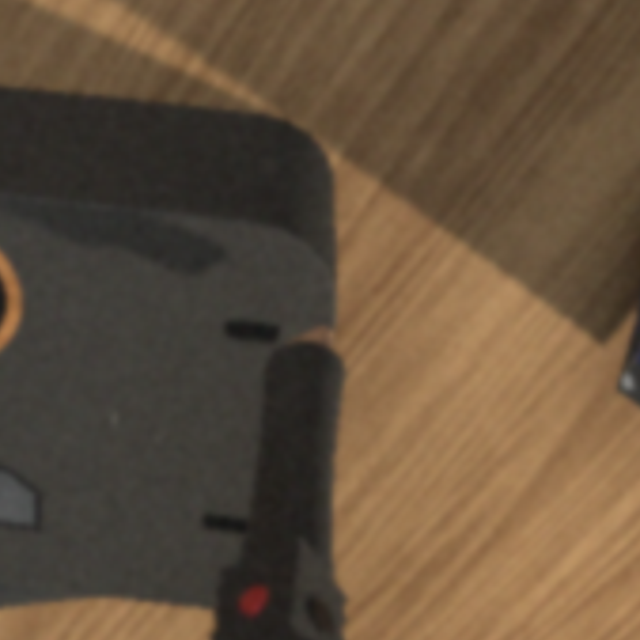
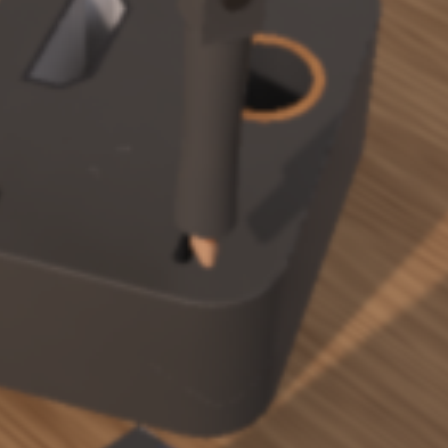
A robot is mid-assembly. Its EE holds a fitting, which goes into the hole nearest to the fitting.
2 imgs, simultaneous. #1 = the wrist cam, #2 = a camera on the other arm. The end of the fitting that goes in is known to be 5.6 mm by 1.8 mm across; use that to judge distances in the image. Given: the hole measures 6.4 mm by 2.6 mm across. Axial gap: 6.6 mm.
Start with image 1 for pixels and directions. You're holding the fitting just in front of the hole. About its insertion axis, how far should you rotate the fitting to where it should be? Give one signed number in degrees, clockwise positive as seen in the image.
+38.7°
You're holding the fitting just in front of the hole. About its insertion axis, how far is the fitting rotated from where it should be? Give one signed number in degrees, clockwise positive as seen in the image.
-38.7°
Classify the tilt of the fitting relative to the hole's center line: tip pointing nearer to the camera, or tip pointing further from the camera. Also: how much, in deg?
further, 1.0°
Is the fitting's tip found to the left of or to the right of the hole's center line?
right
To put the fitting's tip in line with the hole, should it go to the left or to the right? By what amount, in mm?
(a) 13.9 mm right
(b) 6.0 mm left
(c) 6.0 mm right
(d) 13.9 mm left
b
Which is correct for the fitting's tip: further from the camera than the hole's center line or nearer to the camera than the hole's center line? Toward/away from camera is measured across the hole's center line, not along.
nearer
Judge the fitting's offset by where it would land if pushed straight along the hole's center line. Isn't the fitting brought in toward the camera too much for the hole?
Yes
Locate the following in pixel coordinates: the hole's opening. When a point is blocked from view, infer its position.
[251, 331]
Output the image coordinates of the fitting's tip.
[307, 340]
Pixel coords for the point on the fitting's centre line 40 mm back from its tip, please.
[282, 600]
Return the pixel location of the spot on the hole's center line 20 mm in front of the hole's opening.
[242, 441]
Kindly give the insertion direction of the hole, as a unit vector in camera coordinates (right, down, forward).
[0.06, -0.57, 0.82]
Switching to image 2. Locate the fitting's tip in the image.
[203, 251]
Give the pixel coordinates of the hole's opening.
[187, 246]
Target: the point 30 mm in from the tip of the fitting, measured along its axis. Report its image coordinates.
[216, 72]
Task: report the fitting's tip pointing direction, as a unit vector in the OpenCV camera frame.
[-0.10, 0.76, 0.64]
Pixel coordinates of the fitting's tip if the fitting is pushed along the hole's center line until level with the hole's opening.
[201, 285]
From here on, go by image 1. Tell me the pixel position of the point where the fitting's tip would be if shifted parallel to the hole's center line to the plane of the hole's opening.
[308, 307]
